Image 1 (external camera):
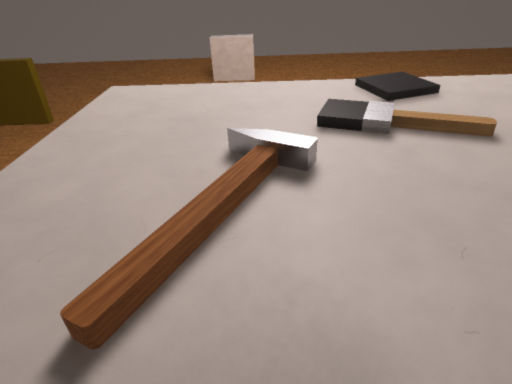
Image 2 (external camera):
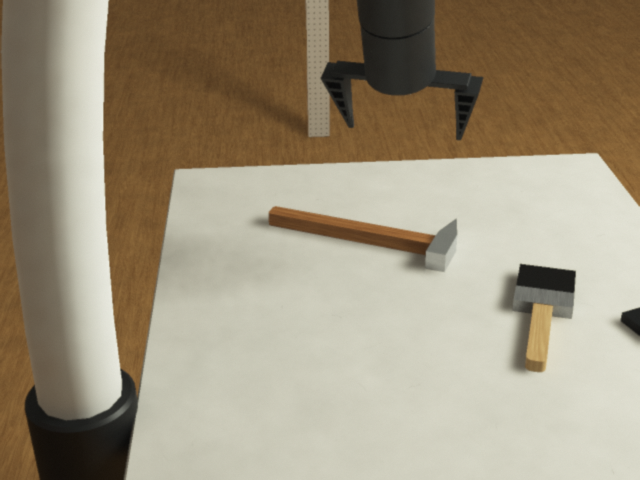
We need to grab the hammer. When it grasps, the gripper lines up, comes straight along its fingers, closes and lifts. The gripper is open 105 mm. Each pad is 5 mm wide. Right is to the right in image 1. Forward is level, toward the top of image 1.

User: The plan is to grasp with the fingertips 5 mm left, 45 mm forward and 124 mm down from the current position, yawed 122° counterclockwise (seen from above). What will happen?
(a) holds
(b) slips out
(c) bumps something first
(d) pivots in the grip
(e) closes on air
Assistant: a
